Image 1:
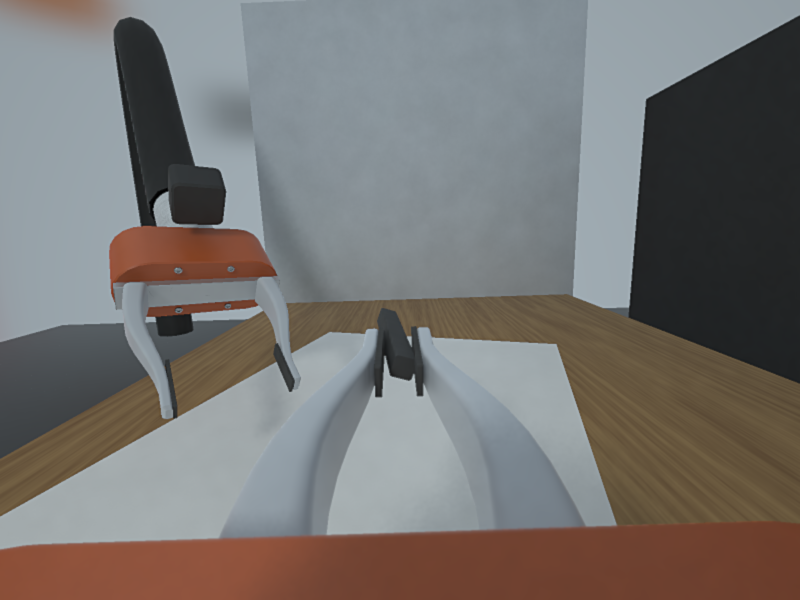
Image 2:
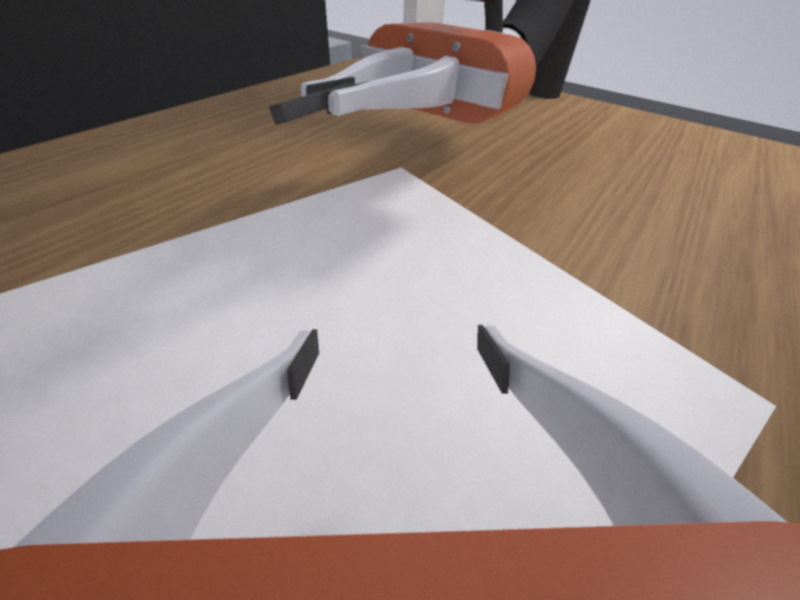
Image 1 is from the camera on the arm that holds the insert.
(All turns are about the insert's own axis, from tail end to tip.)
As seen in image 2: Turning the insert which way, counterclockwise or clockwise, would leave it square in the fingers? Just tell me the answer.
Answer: Clockwise

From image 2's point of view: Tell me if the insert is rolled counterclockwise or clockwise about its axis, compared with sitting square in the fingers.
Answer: Counterclockwise

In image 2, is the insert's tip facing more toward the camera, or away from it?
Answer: Toward

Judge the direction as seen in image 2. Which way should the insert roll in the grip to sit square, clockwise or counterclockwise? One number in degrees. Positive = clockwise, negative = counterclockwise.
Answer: 20

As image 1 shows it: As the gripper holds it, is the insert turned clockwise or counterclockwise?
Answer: Clockwise
